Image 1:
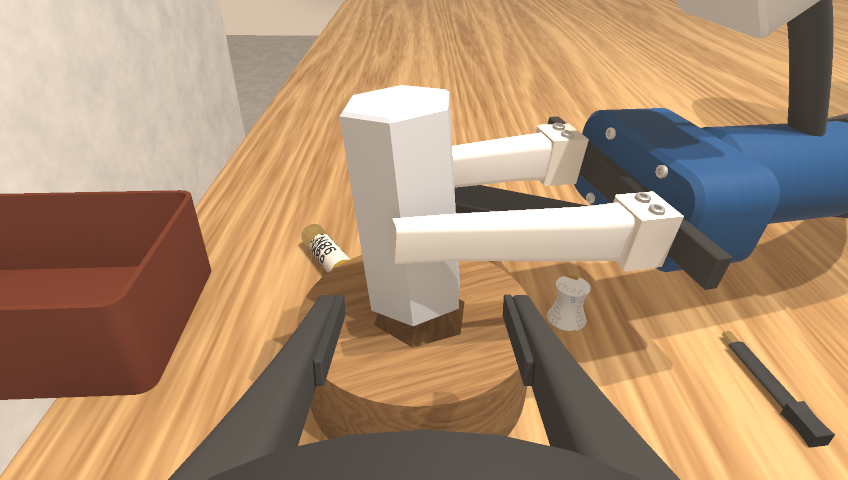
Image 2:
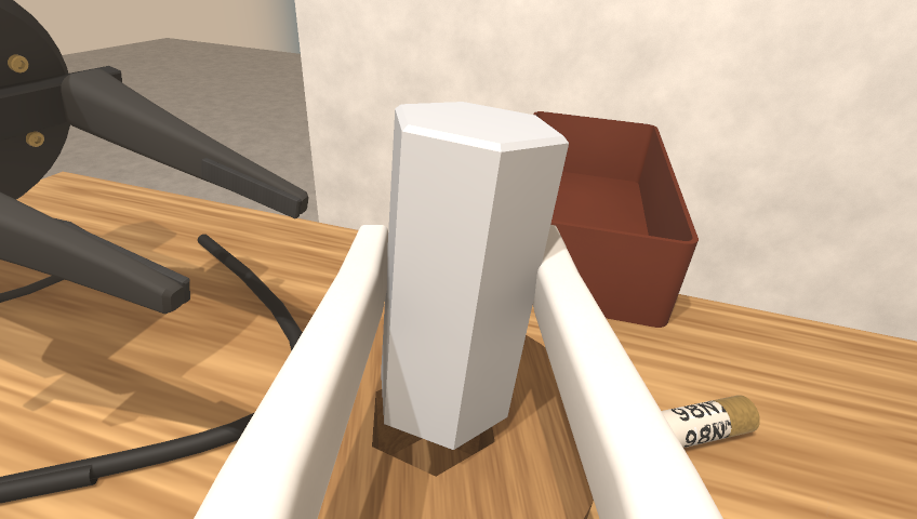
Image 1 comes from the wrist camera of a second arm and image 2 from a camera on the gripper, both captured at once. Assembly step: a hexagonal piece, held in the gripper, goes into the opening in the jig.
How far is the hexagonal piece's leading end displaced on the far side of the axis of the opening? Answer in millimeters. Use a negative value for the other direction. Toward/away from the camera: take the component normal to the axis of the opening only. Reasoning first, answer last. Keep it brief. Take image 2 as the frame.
Image 2: lower end at (441, 397), opening at (432, 415)
Image 1: lower end at (417, 296), opening at (420, 313)
Let g be the gap along the axis, d the offset away from image 2's camera, and s the offset to the right in image 2
s ≈ 2.4 mm
In image 2 it looks 5.2 mm out along the axis: 0.64 g + 0.77 d - 0.01 s = 5.2
In image 1 it looks 6.7 mm out along the axis: 0.75 g - 0.19 d + 0.63 s = 6.7
Solving: g = 7.1 mm, d = 0.9 mm
Answer: 0.9
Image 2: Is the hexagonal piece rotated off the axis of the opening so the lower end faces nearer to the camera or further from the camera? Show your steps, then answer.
Lower end at (441, 397)
50 mm back along its center line: (461, 245)
If it were straight, that would be at (449, 251)
The difference has a component of 7.5 px further from the camera
At about 2.14 px/mm, that's 7.5 / 2.14 = 3.5 mm
Its upper end leans asin(3.5 / 50) = 4° that way, so its lower end points nearer to the camera
Answer: Nearer
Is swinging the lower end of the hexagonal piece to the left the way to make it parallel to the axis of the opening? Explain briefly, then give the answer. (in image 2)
Lower end at (441, 397)
50 mm back along its center line: (461, 245)
If it were straight, that would be at (449, 251)
The difference has a component of 12.3 px to the right
At about 4.15 px/mm, that's 12.3 / 4.15 = 3.0 mm
Its upper end leans asin(3.0 / 50) = 3° that way, so its lower end points to the left
Answer: No
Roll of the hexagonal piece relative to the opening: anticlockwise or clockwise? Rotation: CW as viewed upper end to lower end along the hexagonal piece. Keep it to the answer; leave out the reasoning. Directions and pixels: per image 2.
Anticlockwise
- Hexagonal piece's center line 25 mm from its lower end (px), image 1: (411, 244)
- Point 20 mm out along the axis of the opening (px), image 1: (420, 274)
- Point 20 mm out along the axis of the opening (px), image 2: (434, 367)
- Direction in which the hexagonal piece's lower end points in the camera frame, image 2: [-0.12, 0.87, 0.47]
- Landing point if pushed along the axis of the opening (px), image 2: (440, 413)
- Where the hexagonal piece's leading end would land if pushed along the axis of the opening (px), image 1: (417, 309)
